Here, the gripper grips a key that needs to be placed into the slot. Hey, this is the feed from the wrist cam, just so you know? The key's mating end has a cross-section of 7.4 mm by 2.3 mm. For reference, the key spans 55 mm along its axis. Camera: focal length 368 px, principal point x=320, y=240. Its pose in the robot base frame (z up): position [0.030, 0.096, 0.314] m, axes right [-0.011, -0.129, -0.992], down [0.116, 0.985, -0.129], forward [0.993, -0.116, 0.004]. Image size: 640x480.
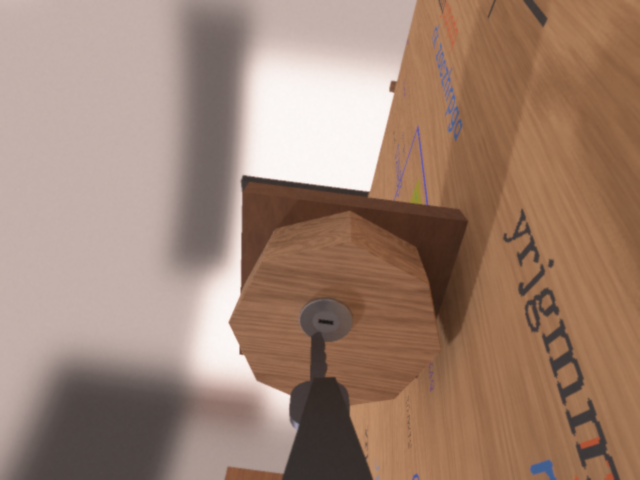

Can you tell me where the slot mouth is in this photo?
x=325, y=321
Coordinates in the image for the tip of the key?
x=319, y=334
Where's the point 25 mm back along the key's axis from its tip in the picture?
x=319, y=370
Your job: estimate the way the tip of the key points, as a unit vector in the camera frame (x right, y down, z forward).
[-0.01, -0.35, 0.94]
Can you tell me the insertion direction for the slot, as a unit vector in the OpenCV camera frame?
[0.06, -0.45, 0.89]
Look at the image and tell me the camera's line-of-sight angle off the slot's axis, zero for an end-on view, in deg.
39°
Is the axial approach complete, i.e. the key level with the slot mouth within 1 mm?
no
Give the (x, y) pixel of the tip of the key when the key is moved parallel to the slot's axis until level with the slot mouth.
x=320, y=319
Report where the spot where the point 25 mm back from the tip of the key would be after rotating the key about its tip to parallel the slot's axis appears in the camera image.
x=315, y=375
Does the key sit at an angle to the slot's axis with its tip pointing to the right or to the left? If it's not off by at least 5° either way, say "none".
none
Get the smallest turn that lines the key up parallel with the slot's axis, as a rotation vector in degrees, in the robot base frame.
[2, 3, -6]
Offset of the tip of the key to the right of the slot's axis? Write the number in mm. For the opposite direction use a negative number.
-2.9
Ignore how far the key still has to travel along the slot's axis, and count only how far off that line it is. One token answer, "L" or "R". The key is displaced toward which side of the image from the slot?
L
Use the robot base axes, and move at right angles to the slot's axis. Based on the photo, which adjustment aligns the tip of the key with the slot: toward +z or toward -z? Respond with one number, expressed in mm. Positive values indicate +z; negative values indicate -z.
-2.9
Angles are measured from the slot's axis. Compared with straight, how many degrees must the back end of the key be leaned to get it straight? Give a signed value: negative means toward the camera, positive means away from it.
+6°
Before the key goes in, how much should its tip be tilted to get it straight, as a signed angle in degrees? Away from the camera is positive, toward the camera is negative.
-6°
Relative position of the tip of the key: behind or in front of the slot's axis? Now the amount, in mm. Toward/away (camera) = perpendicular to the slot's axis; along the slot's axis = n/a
in front, 1.4 mm
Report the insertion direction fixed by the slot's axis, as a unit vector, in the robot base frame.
[0.83, -0.55, 0.00]
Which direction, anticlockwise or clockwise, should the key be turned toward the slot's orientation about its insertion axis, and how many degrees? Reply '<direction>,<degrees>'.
clockwise,8
